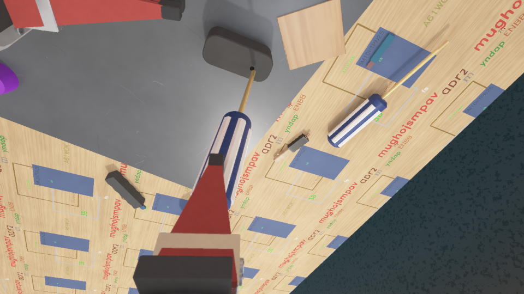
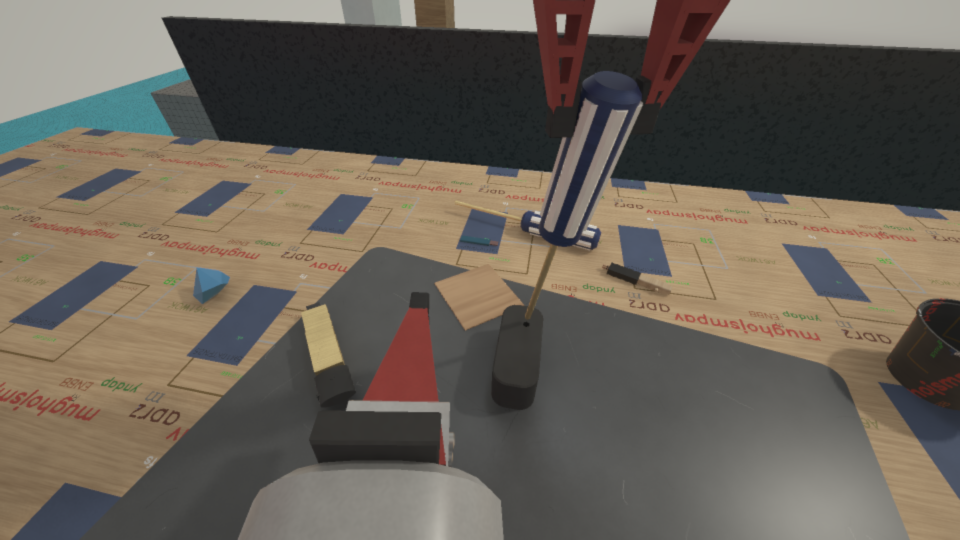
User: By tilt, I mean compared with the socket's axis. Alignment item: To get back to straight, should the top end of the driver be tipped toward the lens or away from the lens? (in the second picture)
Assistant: The top end should be tipped 8° away from the lens.
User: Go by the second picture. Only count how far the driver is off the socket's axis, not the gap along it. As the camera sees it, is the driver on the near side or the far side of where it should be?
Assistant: the far side
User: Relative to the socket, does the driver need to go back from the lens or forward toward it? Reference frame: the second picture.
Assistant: Forward toward the lens, 1.6 mm.
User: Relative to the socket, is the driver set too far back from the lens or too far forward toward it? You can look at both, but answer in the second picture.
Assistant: Too far back from the lens, 1.6 mm.
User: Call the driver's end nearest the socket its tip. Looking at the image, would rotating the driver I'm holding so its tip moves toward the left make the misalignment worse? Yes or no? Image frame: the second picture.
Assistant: Yes
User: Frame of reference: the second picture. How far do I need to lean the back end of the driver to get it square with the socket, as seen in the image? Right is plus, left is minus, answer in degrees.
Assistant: -7°
